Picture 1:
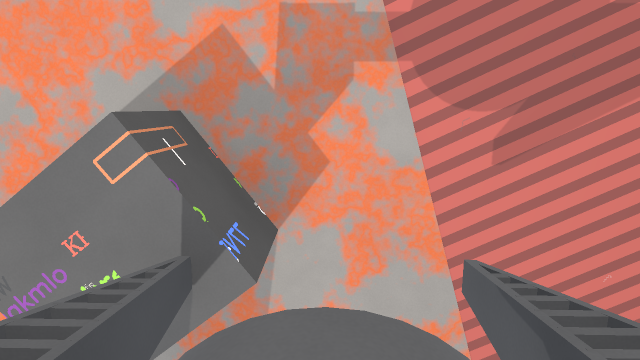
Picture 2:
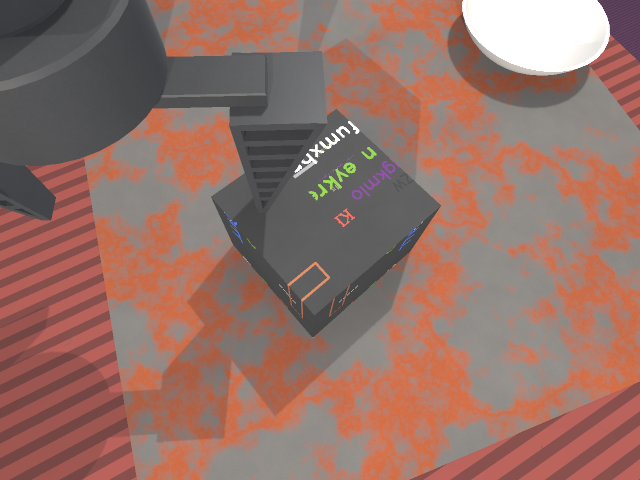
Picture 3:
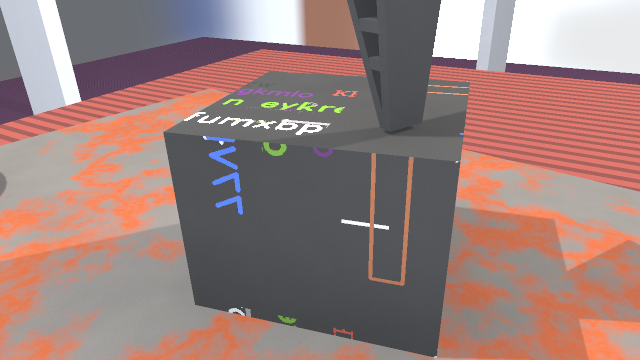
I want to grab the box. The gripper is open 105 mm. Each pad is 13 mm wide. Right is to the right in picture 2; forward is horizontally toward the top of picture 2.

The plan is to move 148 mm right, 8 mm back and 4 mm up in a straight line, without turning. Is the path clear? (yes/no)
yes
